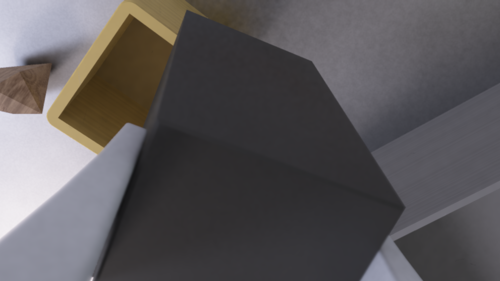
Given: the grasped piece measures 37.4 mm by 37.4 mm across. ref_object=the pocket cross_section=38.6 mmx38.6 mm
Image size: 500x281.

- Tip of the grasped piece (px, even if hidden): (225, 95)
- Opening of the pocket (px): (149, 106)
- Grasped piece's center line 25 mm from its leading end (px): (227, 128)
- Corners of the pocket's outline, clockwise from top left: (129, 13), (241, 95), (165, 187), (57, 117)
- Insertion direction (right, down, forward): [-0.02, -0.41, 0.91]
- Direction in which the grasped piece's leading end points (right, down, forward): [-0.05, -0.41, 0.91]
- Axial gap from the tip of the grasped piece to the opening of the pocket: 2 mm
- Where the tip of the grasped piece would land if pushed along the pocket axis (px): (225, 93)
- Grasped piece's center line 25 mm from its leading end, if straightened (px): (223, 128)
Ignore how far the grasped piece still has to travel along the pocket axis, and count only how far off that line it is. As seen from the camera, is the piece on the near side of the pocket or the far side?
near
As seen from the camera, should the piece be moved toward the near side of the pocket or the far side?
far
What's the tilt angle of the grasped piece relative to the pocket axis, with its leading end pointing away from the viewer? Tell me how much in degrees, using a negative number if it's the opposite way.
1
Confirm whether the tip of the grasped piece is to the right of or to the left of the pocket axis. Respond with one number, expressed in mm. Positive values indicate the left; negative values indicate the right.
-20
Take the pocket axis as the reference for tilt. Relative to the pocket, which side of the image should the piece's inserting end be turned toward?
Right
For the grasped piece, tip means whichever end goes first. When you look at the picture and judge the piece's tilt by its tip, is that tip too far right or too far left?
The tip is too far left.
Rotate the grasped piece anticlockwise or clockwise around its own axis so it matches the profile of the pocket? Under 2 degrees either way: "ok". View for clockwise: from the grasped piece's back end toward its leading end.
Clockwise
